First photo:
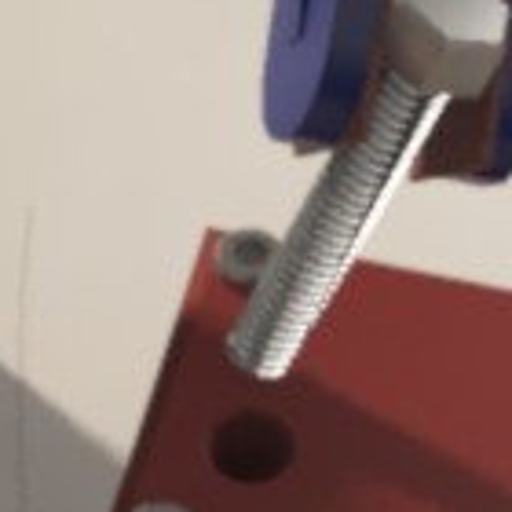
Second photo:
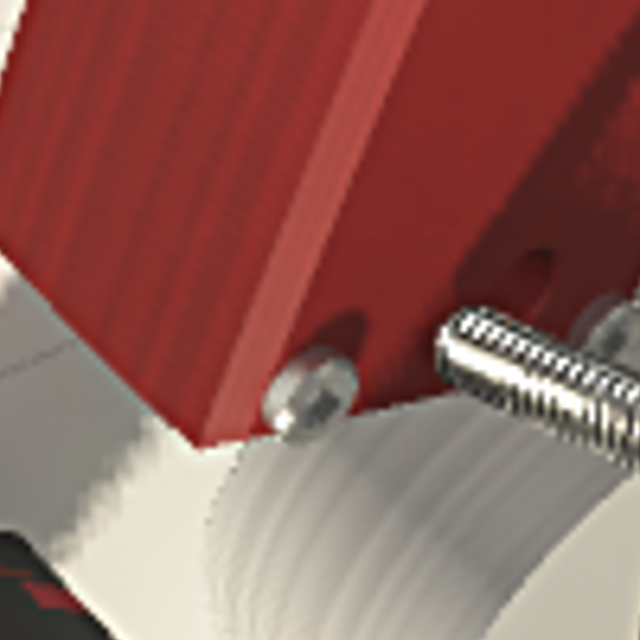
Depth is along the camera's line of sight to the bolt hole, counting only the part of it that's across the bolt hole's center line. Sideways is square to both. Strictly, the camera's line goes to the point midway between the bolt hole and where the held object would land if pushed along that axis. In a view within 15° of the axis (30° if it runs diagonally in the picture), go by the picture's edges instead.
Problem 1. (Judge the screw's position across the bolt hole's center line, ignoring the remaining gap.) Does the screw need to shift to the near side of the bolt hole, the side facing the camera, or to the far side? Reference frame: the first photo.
near
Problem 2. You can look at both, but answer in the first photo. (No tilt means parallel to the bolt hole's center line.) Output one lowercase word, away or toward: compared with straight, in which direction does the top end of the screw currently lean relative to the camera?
away
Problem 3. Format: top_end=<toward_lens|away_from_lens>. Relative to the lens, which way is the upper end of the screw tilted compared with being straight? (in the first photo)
top_end=away_from_lens
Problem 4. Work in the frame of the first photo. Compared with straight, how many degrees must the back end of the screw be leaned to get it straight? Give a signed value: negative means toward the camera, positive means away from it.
-4°
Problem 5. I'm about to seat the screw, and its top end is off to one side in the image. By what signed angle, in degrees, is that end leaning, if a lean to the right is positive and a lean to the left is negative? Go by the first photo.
19°
